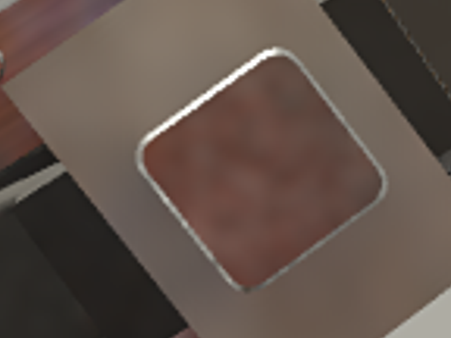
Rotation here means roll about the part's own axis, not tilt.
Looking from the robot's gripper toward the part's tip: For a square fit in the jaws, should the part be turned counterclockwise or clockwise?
Counterclockwise
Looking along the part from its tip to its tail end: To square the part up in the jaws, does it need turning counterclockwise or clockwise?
Clockwise
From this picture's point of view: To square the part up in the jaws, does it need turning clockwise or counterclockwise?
Clockwise
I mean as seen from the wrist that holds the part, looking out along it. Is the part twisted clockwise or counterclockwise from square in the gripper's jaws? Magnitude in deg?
Clockwise, 2°
